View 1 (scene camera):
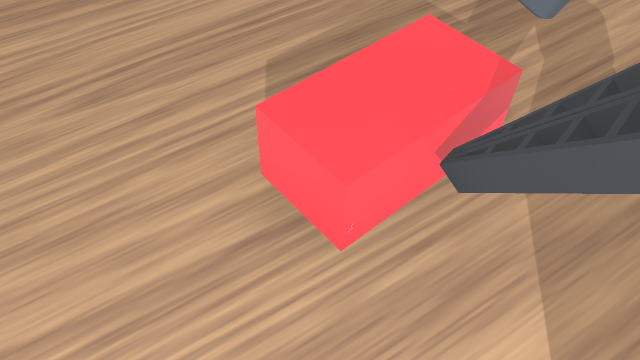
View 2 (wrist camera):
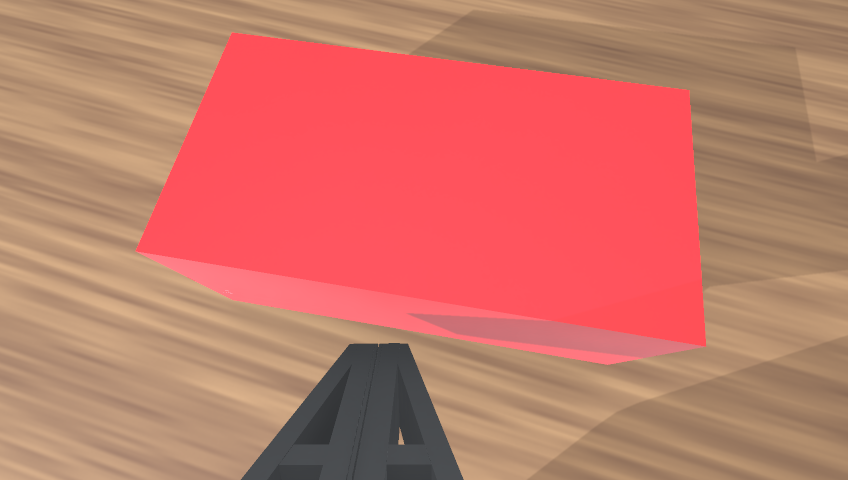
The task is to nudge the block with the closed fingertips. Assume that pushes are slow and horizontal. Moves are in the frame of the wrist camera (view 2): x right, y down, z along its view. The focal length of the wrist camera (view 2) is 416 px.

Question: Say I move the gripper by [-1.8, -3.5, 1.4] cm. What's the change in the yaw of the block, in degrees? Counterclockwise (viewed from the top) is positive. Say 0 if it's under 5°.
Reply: -27

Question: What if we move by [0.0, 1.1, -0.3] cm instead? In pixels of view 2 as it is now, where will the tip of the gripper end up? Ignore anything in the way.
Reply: [378, 434]

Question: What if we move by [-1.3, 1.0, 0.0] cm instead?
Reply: [319, 424]

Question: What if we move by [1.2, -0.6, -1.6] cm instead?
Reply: [442, 366]
